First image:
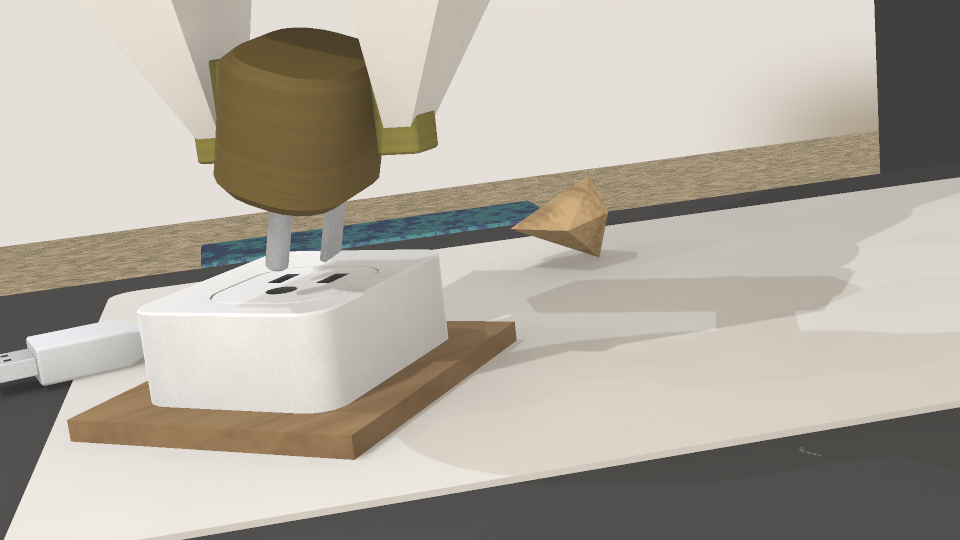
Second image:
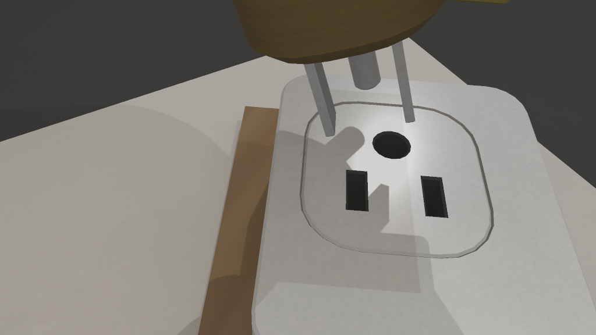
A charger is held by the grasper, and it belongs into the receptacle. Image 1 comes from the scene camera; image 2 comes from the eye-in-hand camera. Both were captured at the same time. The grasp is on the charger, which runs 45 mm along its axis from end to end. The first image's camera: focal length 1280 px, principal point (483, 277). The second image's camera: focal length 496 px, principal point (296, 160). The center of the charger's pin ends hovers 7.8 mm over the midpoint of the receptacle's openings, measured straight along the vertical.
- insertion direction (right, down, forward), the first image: [0.10, 0.97, 0.21]
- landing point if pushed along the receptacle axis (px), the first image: (296, 292)
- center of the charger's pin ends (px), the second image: (368, 102)
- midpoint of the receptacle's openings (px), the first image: (296, 283)
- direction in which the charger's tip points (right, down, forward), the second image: [0.28, 0.75, 0.60]
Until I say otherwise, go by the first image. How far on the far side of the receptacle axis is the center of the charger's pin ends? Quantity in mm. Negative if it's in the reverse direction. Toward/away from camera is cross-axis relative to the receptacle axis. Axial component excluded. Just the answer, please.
-9.5
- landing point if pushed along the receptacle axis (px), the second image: (362, 134)
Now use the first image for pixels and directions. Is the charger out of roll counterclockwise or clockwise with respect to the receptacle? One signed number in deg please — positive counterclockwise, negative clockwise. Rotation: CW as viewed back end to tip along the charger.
0
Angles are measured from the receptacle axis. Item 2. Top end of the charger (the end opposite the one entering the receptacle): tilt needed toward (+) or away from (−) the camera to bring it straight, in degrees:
-18°
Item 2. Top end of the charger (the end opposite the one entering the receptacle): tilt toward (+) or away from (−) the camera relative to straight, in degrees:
18°
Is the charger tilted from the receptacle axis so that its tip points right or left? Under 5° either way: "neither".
left
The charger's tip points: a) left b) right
a
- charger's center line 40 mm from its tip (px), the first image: (306, 76)
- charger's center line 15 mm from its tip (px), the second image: (350, 21)
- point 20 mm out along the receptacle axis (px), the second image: (419, 77)
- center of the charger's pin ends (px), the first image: (291, 256)
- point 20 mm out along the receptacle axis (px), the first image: (283, 193)
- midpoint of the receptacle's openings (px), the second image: (393, 169)
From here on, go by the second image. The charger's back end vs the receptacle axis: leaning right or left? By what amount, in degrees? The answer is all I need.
left, 20°
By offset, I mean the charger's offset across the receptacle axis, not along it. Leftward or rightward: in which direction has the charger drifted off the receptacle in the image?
Leftward
